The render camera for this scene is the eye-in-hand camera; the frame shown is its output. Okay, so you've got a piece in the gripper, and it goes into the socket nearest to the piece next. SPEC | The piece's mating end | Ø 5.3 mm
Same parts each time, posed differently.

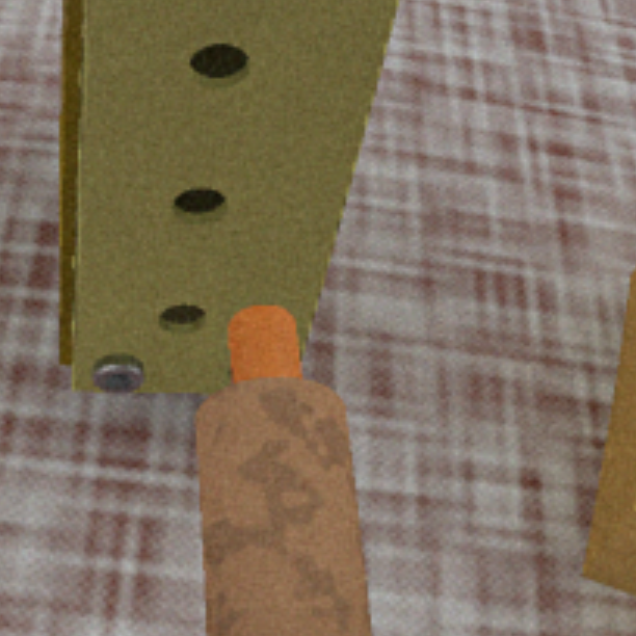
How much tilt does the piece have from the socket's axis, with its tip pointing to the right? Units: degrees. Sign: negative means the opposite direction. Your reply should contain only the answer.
0

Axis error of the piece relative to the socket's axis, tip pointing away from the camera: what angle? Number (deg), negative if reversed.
0

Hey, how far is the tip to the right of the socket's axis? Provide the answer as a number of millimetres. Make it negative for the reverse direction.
1
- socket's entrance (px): (219, 66)
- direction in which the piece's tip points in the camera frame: [0.01, -0.88, 0.47]

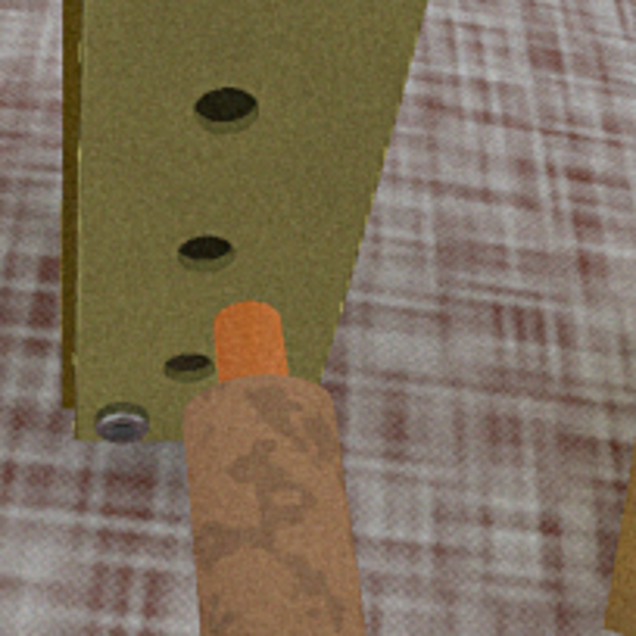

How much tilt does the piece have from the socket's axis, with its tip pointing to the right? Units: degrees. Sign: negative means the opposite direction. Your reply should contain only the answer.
-2

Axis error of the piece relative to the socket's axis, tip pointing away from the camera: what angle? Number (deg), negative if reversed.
-1
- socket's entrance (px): (226, 111)
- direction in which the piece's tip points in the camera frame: [-0.02, -0.89, 0.46]

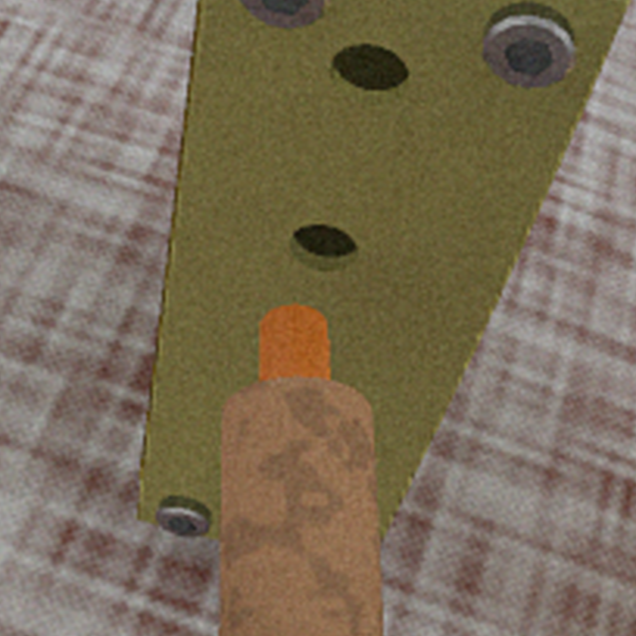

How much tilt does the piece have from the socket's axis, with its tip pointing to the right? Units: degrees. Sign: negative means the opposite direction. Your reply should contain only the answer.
-11

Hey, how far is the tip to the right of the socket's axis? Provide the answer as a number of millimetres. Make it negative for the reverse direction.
-1
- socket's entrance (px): (323, 248)
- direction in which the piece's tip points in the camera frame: [0.07, -0.88, 0.47]

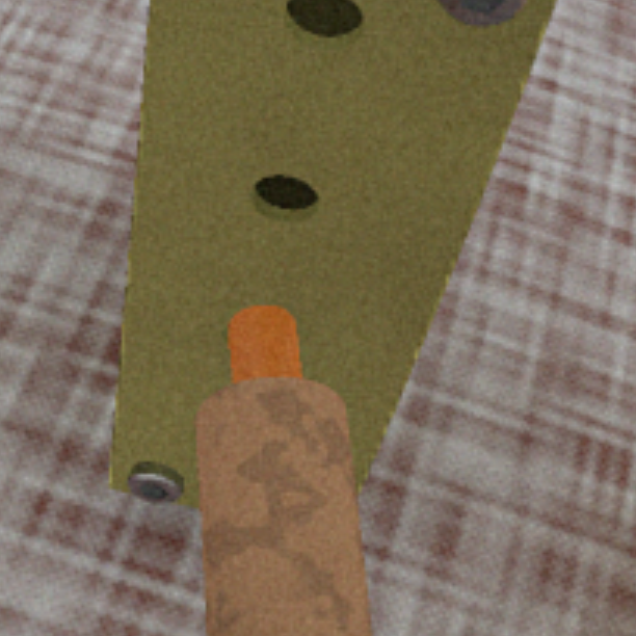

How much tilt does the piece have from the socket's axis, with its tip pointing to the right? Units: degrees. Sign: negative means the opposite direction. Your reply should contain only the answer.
-14

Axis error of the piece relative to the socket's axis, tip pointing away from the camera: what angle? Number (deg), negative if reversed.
0
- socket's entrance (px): (284, 199)
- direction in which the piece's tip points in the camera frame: [0.01, -0.88, 0.47]
